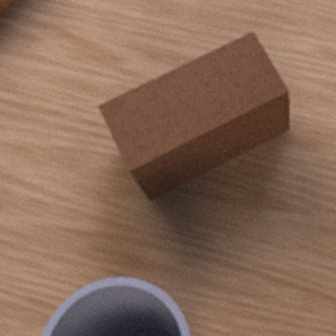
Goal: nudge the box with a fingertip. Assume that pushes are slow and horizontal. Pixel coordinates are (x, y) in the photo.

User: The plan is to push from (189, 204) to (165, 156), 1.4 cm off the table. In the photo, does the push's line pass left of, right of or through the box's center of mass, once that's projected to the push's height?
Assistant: Left of it

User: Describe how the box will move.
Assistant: It slides, and turns clockwise by about 20° (seen from above).
